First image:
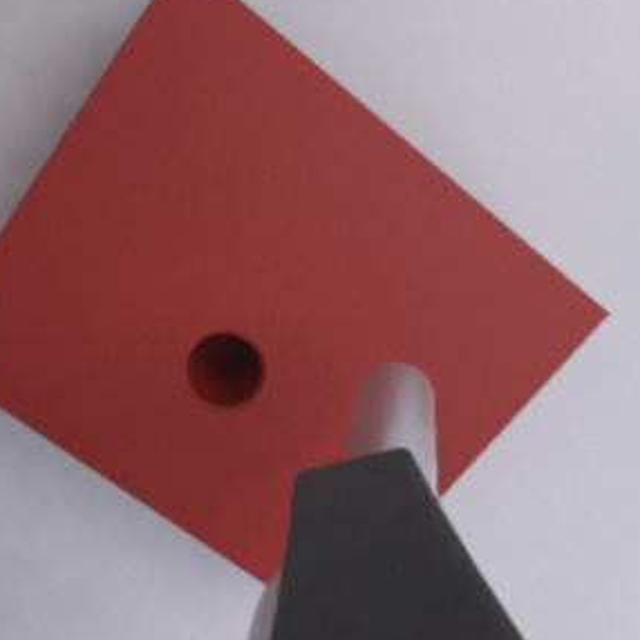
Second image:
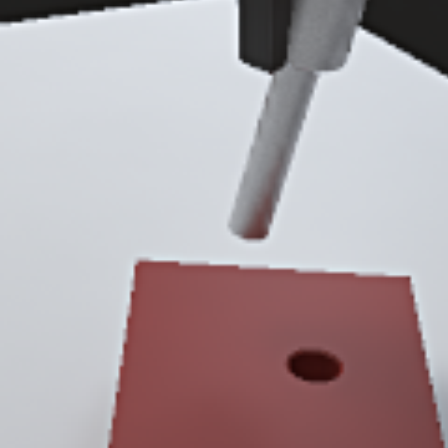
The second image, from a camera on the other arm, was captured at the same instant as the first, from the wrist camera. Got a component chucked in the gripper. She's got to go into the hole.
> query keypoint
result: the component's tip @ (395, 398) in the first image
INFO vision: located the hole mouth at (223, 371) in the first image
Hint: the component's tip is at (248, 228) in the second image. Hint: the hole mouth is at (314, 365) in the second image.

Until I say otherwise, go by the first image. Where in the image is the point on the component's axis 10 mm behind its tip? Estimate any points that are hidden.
(392, 433)
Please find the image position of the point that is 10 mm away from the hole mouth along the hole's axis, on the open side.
(219, 391)
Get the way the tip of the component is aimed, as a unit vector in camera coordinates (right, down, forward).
[0.15, -0.41, 0.90]
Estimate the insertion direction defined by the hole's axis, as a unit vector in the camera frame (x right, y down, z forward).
[-0.01, -0.33, 0.94]
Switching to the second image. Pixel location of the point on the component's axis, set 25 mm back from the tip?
(276, 135)
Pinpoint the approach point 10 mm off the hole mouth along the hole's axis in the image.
(319, 328)
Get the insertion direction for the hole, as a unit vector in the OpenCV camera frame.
[-0.11, 0.88, 0.46]
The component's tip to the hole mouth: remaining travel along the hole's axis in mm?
25.3 mm
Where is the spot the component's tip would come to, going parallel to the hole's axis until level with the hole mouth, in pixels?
(239, 322)
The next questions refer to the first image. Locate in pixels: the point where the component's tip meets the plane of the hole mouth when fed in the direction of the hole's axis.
(371, 346)
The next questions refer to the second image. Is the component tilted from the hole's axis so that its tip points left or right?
Left
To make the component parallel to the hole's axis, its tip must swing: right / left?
Right
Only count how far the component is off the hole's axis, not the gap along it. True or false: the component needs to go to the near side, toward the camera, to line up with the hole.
True
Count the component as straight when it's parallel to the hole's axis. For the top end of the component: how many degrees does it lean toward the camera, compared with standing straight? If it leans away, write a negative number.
+4°
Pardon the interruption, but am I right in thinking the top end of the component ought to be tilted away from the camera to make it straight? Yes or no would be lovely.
Yes
